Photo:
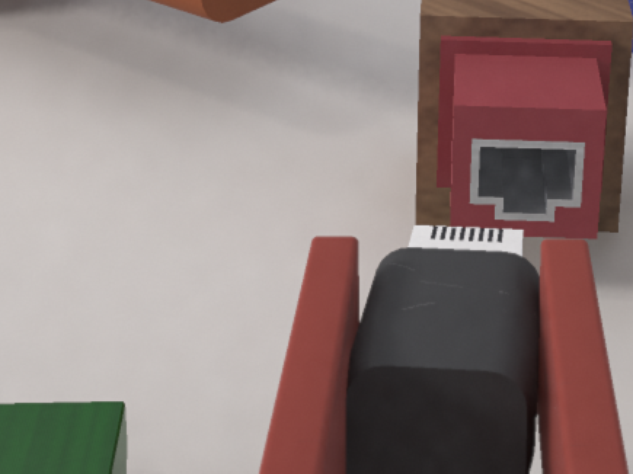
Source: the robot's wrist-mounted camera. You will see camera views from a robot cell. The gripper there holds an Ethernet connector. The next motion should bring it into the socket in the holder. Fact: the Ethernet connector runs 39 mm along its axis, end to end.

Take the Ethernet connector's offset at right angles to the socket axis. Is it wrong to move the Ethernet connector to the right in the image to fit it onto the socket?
No

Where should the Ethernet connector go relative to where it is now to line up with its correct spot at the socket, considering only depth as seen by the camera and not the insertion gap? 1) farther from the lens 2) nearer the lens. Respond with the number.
1

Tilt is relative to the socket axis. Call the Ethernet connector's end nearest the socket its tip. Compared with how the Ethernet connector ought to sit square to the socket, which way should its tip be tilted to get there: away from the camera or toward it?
Toward it

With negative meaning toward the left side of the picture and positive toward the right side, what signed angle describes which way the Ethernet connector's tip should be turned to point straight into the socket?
-4°
